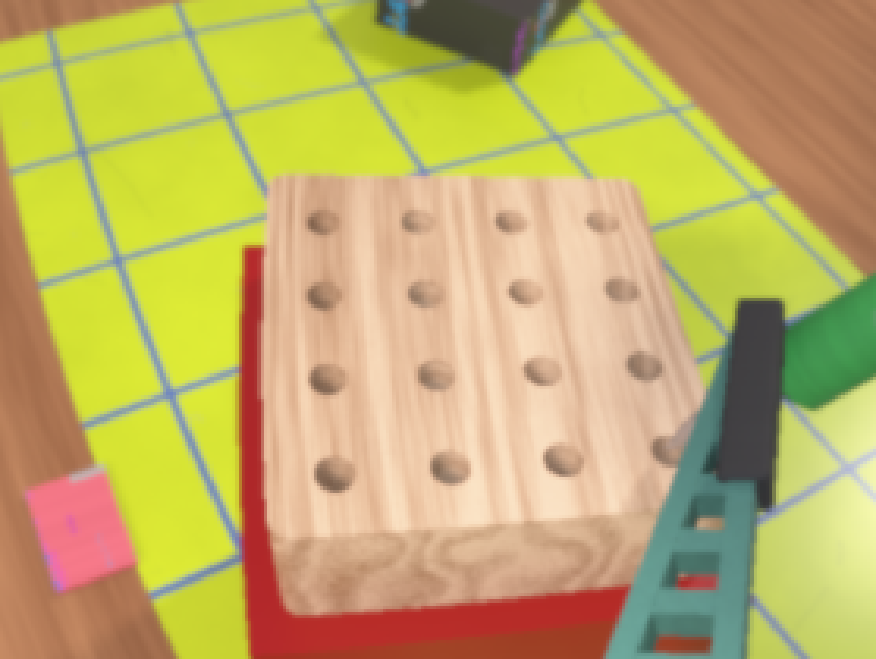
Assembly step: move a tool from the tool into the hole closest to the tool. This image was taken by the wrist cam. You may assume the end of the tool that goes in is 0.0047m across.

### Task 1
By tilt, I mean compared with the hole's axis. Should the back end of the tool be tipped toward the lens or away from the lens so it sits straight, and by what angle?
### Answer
Toward the lens, 5°
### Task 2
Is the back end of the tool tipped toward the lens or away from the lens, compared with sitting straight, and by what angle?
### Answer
Away from the lens, 5°
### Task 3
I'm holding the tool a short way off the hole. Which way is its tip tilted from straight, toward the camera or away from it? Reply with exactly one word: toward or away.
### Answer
toward
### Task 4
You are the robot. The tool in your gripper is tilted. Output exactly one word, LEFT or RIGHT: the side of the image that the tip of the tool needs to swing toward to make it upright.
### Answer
RIGHT
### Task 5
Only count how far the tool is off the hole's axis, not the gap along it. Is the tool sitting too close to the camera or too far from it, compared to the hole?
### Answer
Too close
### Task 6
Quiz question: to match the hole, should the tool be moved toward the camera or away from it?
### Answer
Away from it
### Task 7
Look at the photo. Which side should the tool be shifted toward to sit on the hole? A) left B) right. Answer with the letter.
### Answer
B
